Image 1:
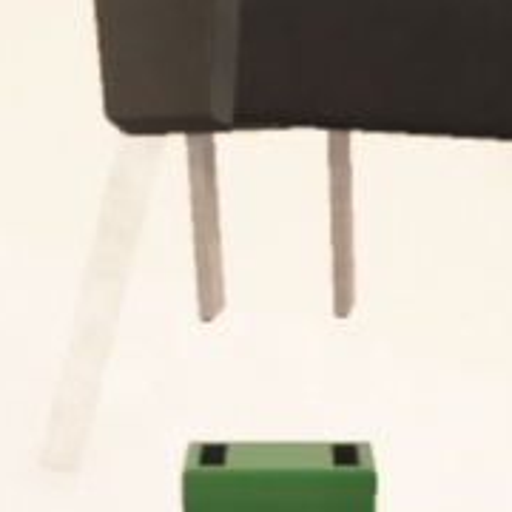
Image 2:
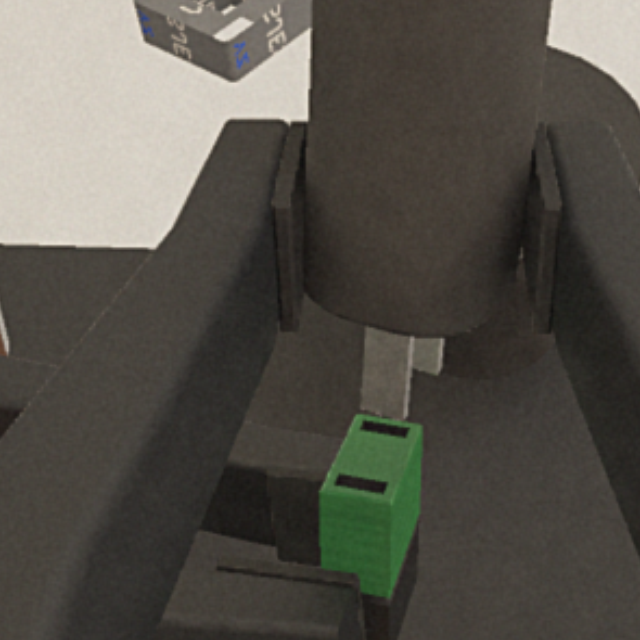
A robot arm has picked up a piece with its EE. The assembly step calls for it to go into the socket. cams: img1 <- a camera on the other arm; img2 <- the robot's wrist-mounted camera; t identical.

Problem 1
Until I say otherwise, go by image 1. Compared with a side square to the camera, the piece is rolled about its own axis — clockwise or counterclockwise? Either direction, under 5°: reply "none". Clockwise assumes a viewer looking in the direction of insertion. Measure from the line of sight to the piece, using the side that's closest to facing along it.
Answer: clockwise
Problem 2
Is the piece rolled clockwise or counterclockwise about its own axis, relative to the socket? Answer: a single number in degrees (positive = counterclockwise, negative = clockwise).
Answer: -8
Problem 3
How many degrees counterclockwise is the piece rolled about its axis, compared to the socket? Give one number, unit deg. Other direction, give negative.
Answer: -8
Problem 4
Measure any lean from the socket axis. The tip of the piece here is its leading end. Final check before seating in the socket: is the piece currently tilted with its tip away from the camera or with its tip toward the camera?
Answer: It is tilted with its tip 2° toward the camera.
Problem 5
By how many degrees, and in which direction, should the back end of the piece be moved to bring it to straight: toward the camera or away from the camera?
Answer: 2°, toward the camera
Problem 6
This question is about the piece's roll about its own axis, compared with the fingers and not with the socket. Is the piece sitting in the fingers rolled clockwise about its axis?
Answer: yes
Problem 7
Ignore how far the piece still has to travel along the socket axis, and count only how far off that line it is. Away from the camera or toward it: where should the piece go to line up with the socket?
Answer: Toward it
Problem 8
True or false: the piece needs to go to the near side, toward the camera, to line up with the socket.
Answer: True
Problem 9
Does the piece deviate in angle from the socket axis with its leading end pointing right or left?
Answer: right
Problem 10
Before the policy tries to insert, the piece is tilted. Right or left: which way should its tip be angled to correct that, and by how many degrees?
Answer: Left, 3 degrees
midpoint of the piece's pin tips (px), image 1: (278, 315)
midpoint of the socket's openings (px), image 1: (279, 454)
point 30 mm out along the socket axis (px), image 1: (279, 119)
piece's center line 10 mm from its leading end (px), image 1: (272, 204)
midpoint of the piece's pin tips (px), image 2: (401, 390)
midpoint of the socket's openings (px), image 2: (373, 455)
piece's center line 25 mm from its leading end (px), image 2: (414, 231)
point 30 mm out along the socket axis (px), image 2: (374, 279)
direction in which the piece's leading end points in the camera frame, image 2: [-0.08, 0.91, 0.41]
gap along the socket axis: 12.4 mm
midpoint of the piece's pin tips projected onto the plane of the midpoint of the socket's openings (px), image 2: (400, 459)
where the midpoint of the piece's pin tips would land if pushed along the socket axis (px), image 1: (278, 442)
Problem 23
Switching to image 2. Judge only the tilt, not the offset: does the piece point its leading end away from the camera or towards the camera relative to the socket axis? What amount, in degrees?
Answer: 2° towards
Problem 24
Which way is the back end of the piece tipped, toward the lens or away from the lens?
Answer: Away from the lens
